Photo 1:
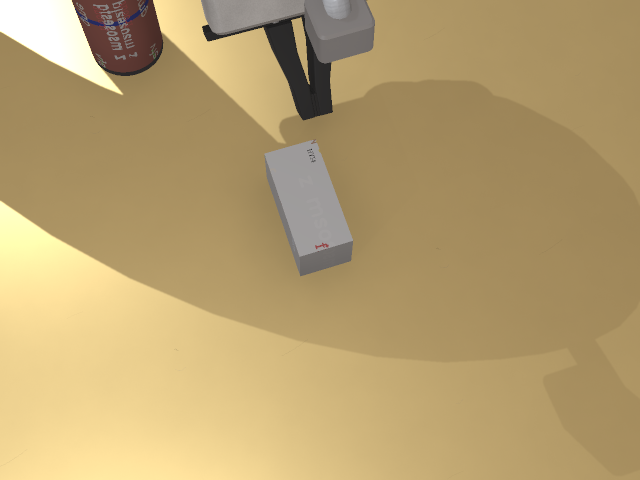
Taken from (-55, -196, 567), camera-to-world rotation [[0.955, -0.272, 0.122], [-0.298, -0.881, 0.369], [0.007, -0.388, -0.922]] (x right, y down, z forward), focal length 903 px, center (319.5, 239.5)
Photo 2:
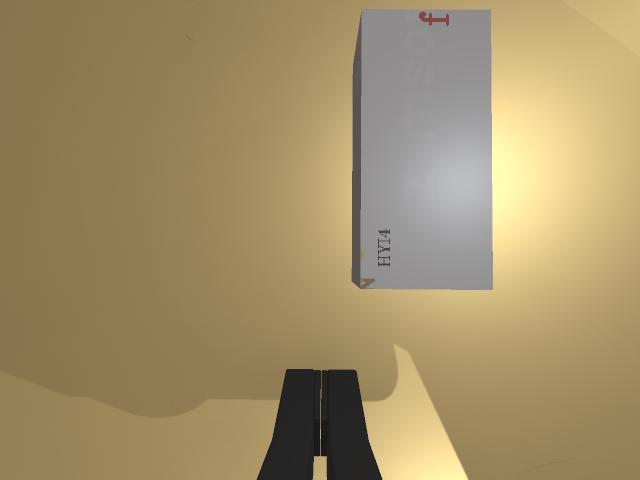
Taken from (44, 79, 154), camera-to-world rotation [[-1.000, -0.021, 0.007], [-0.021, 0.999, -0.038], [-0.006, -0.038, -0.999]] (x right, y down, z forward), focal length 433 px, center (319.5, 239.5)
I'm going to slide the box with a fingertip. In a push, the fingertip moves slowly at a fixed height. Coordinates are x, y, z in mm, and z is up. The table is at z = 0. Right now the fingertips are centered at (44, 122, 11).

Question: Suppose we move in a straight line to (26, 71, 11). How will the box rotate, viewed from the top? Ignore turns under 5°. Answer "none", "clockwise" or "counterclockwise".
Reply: none
